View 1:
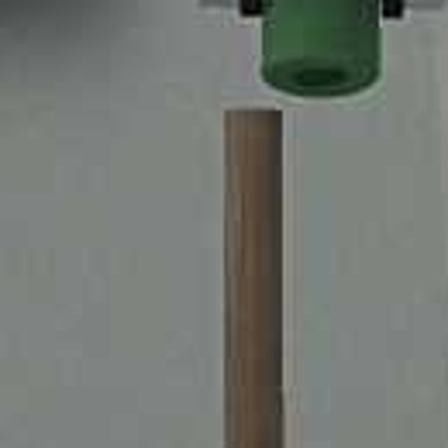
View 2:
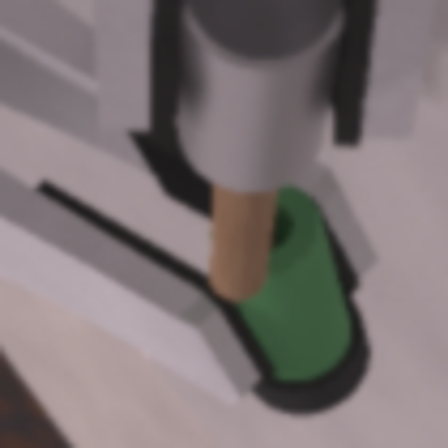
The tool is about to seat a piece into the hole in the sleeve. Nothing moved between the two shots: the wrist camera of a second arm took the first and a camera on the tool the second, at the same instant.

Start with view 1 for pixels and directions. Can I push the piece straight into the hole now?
No. Tilt the piece's tail end 16.0° closer to the camera, pivoting on its tip. Move the piece 6.2 mm right and 2.8 mm closer to the camera. Then guide it straight in.
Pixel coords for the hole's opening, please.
(320, 78)
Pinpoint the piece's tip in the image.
(253, 110)
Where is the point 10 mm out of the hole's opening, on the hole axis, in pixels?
(320, 182)
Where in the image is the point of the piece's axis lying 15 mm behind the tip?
(253, 275)
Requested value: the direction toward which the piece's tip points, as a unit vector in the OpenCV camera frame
[0.00, -0.98, 0.17]
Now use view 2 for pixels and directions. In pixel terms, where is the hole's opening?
(264, 226)
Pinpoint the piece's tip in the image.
(237, 273)
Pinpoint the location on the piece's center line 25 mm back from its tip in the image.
(247, 169)
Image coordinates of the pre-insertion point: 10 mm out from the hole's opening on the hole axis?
(246, 170)
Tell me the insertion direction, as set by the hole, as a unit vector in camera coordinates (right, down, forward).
[0.19, 0.57, 0.80]
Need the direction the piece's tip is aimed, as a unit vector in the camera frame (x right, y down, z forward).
[-0.02, 0.42, 0.91]
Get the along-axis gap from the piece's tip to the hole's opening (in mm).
2.2
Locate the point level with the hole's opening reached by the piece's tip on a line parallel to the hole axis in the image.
(241, 285)
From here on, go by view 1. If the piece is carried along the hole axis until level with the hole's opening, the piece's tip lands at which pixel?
(254, 88)
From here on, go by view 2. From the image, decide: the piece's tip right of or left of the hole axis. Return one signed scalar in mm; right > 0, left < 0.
-3.9
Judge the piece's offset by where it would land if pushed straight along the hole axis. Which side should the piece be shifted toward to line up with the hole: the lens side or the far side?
the far side
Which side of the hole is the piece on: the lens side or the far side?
the lens side
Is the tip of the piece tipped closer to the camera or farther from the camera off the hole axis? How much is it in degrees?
13.5° farther
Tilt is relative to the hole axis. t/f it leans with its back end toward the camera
true
